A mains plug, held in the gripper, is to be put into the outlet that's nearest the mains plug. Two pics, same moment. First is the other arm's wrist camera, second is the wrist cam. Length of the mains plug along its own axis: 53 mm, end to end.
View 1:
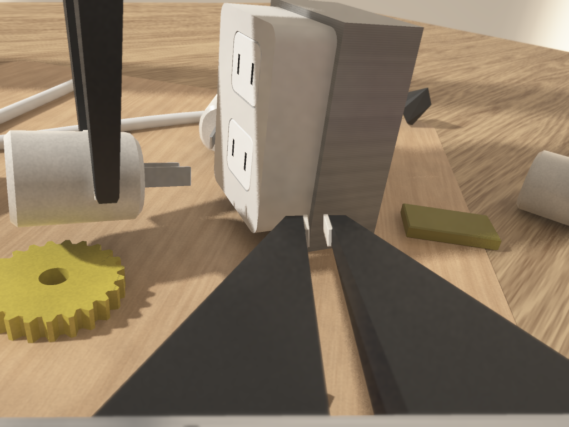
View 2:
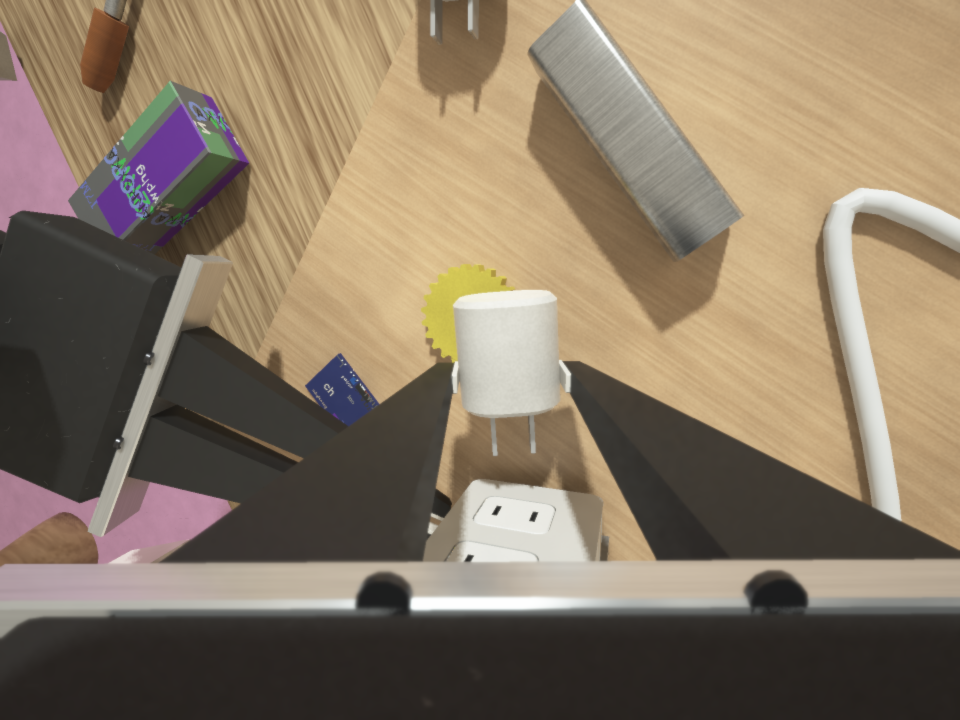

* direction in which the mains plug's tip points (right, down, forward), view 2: [0.08, 0.97, 0.25]
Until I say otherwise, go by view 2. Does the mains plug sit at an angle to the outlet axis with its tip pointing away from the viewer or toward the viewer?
away
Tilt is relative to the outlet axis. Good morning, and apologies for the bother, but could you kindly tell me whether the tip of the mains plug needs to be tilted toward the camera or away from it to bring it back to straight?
Toward
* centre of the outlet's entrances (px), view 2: (515, 513)
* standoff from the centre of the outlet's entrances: 20.0 mm
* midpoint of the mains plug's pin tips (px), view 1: (184, 173)
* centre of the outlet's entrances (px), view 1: (239, 154)
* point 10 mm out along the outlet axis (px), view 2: (515, 485)
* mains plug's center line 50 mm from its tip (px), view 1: (17, 178)
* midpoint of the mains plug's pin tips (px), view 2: (513, 451)
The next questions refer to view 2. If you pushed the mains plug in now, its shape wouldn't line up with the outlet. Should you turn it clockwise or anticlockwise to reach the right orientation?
Turn it clockwise.
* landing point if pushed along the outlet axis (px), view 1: (239, 169)
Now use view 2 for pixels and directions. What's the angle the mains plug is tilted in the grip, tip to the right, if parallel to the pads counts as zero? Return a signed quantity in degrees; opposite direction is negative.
+4
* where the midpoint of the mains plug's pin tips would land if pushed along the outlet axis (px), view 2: (512, 505)
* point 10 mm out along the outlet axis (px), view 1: (212, 156)
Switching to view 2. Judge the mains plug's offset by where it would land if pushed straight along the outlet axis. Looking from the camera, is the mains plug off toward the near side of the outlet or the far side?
Far side
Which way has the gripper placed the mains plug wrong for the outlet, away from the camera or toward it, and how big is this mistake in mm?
Away from the camera, 5.2 mm.
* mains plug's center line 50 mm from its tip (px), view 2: (504, 304)
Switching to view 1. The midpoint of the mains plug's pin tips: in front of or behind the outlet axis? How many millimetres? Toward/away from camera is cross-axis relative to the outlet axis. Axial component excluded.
behind, 0.3 mm
